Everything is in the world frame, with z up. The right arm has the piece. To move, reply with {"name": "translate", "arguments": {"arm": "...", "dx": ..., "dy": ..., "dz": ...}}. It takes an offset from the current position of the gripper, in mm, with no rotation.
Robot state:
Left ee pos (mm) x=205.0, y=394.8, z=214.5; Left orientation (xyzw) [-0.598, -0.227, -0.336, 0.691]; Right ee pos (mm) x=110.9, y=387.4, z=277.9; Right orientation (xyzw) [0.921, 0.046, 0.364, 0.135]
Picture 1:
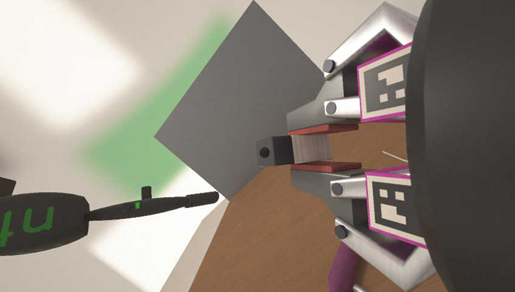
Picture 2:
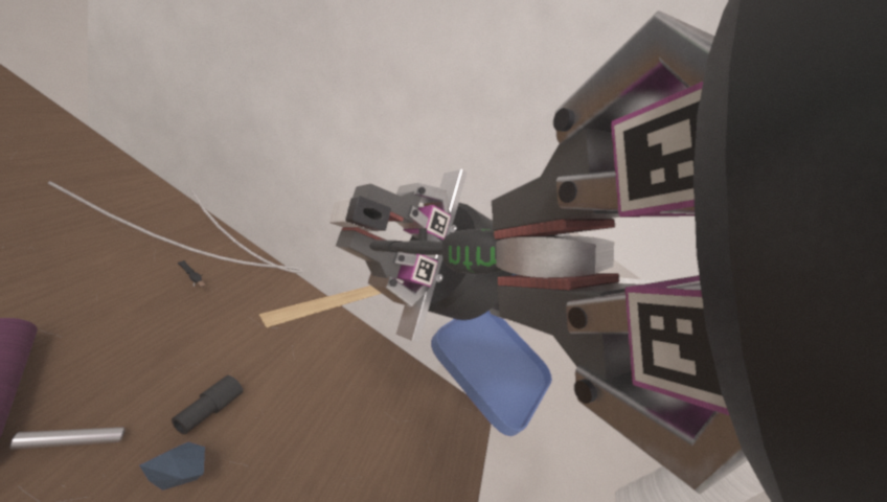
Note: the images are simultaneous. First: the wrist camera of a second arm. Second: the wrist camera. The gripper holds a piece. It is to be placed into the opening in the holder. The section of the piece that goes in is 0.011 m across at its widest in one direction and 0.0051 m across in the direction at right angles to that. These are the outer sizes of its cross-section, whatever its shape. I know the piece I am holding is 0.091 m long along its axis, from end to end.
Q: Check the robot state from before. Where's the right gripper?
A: x=110.9, y=387.4, z=277.9

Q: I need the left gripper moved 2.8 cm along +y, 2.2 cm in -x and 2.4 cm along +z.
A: {"name": "translate", "arguments": {"arm": "left", "dx": -22.0, "dy": 28.0, "dz": 24.0}}
